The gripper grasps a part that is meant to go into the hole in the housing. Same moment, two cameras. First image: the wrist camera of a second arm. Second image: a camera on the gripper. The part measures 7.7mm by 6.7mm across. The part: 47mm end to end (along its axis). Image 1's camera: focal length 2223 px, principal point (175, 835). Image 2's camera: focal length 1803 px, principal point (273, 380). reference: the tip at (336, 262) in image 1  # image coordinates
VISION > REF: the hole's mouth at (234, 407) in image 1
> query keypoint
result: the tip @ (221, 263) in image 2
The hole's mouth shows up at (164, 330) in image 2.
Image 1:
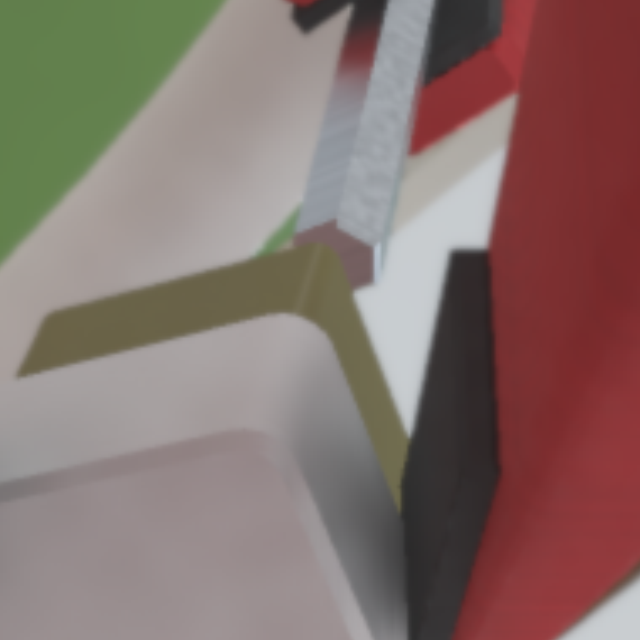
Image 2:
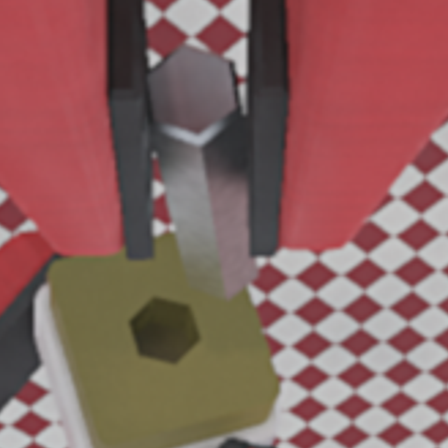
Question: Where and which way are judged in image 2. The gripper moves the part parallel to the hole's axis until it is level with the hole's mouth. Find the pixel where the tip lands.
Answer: (201, 338)
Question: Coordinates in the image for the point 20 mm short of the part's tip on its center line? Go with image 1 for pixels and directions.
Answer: (373, 102)
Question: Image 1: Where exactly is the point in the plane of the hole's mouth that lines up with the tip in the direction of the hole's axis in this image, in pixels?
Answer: (278, 443)
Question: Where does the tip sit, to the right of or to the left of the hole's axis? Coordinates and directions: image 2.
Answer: Right
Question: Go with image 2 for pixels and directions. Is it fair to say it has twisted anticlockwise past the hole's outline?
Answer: No
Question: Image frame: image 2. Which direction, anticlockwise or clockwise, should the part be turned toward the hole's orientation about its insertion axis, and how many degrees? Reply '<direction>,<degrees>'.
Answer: anticlockwise,9
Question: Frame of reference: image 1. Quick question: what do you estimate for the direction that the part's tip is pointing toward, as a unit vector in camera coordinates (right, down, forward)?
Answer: [-0.19, 0.79, -0.58]
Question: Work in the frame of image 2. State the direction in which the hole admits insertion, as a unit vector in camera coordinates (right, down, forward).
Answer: [-0.12, 0.27, 0.95]
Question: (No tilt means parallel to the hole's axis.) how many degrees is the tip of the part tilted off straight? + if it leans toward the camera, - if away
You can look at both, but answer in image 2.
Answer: -6°
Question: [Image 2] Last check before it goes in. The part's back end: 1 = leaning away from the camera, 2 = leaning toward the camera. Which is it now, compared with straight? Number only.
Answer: 2
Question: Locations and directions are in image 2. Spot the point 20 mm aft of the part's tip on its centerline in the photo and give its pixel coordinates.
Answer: (210, 202)
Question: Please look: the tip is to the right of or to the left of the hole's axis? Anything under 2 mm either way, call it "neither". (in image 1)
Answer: Right
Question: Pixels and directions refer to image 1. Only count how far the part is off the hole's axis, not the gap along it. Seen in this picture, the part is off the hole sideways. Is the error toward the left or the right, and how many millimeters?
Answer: Toward the right, 3.6 mm
